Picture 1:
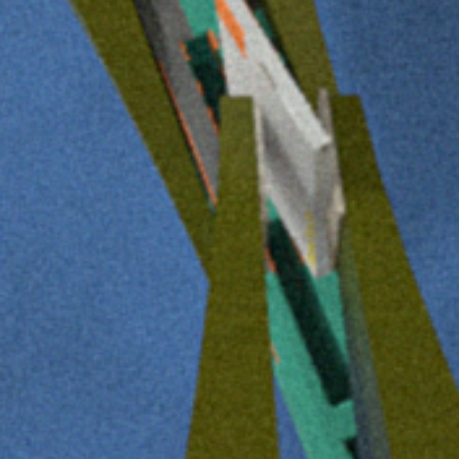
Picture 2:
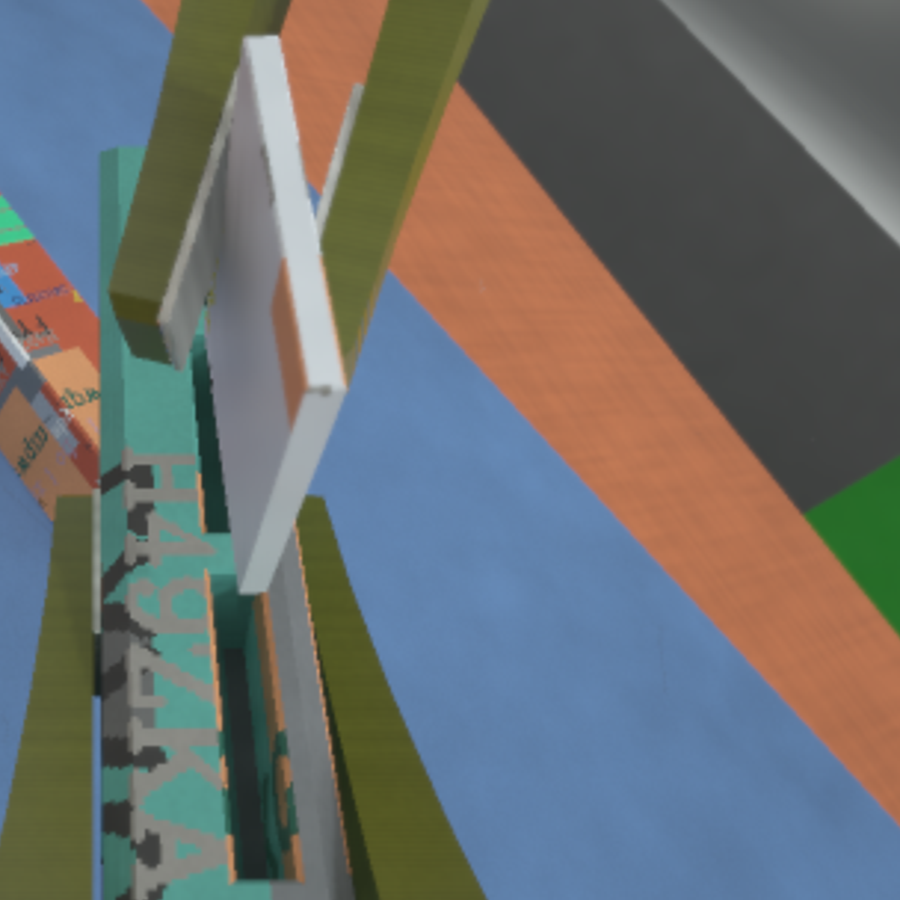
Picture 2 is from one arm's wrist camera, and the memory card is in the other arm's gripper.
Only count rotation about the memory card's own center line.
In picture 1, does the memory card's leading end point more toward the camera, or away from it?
Away
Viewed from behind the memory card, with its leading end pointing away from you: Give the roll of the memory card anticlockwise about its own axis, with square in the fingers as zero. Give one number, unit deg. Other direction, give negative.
23
